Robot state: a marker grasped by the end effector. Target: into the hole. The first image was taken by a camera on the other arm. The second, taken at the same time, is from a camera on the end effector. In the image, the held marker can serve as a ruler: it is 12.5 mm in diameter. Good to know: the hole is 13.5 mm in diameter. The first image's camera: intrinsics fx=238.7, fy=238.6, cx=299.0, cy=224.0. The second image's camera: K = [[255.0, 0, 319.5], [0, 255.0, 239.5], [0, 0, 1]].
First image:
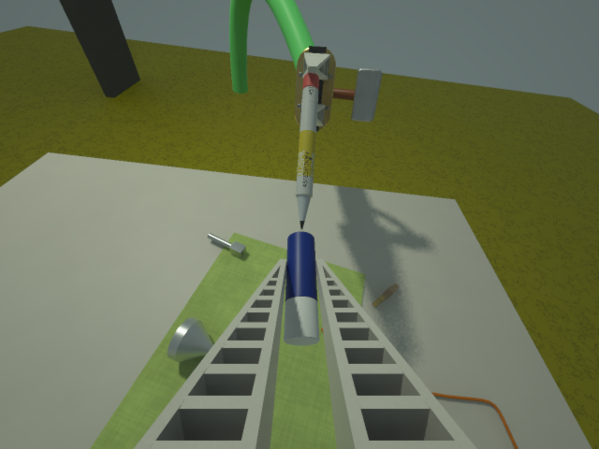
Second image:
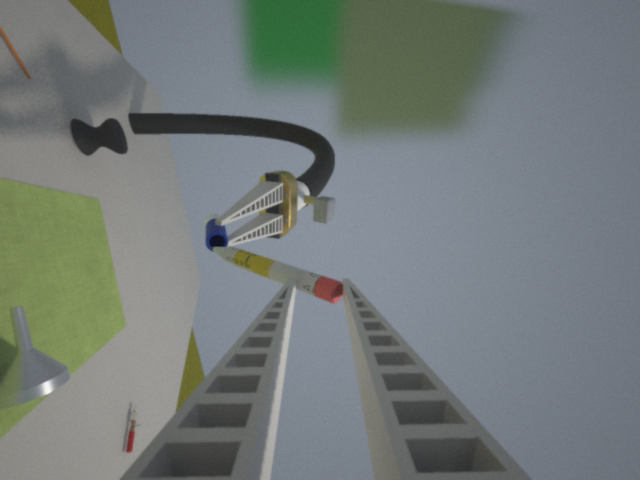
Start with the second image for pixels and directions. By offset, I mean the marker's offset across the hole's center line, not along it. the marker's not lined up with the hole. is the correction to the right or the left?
to the right
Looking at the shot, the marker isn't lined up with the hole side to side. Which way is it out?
Left
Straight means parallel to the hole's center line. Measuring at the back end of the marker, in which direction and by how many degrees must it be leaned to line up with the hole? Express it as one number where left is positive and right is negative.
+31°
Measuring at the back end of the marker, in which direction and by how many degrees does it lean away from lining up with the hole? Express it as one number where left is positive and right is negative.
-31°
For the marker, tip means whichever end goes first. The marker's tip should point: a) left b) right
b
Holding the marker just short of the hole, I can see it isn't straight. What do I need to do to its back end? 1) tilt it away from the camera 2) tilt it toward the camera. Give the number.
1
